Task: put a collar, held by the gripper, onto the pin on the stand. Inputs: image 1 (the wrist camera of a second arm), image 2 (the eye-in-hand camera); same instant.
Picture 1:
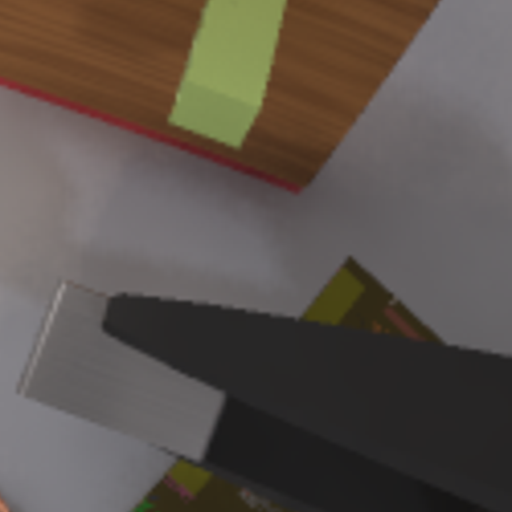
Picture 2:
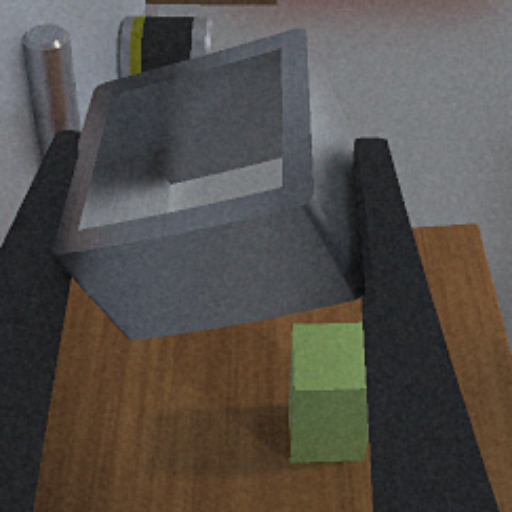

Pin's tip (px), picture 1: [213, 115]
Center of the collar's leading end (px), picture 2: [244, 229]
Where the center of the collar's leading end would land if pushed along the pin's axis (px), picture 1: [193, 155]
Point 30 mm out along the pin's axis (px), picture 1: [172, 252]
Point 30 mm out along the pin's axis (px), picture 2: [347, 253]
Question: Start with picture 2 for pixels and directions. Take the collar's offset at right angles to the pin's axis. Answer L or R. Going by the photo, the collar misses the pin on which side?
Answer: L
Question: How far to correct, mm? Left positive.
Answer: -15 mm
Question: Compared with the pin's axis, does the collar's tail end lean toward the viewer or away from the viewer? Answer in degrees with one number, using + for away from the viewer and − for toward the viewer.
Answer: -1
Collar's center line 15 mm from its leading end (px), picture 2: [201, 162]
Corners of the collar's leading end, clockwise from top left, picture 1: [58, 277], [247, 348], [211, 343], [55, 284]
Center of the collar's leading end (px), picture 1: [143, 313]
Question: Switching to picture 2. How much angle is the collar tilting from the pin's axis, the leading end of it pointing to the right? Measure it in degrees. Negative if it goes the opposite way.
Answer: 21
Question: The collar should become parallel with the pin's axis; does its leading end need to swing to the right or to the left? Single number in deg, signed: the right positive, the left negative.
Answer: -21
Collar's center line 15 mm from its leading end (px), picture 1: [113, 391]
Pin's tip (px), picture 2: [335, 355]
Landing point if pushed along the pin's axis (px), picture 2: [247, 356]
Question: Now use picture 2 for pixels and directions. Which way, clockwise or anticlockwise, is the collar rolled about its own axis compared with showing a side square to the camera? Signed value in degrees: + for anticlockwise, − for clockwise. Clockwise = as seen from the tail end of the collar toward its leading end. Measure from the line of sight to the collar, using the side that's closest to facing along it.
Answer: -26
